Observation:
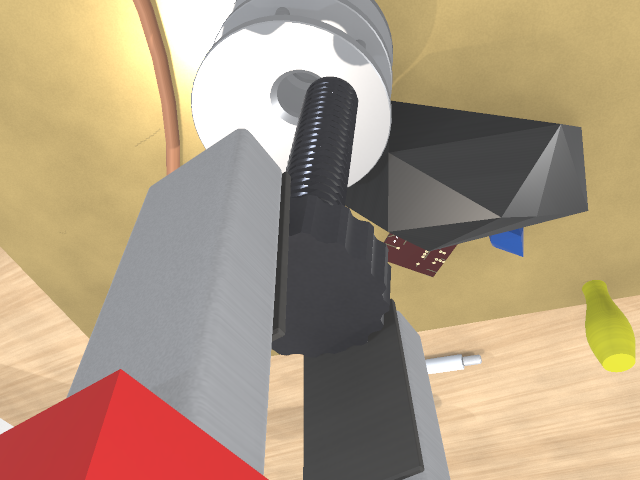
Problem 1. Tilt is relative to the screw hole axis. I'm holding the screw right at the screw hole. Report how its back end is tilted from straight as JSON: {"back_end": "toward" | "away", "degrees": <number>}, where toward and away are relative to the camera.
{"back_end": "away", "degrees": 2}
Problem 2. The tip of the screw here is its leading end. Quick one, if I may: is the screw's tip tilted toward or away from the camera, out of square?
Toward
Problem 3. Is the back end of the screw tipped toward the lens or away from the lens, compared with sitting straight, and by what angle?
Away from the lens, 2°
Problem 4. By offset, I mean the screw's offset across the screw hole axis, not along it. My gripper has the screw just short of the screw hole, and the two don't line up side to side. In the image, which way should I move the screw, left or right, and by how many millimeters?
Left, 9.2 mm
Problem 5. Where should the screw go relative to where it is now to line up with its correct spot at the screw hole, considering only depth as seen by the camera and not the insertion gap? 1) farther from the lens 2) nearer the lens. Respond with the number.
1
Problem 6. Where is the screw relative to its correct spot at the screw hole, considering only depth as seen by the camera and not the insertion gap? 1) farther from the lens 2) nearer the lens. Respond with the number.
2
